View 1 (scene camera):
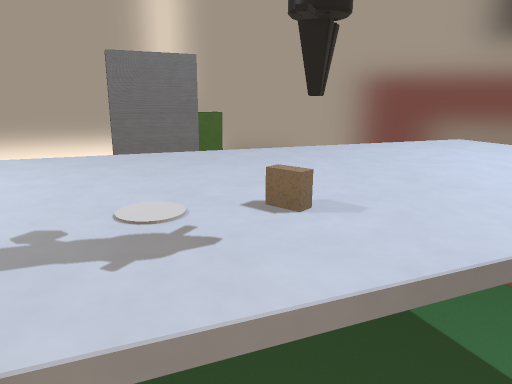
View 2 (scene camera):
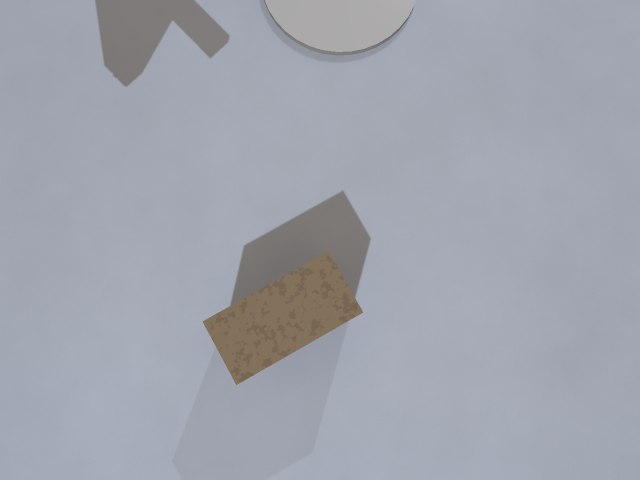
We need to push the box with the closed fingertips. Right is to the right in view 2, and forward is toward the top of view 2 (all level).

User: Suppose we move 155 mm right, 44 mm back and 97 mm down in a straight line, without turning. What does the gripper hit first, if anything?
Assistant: Nothing
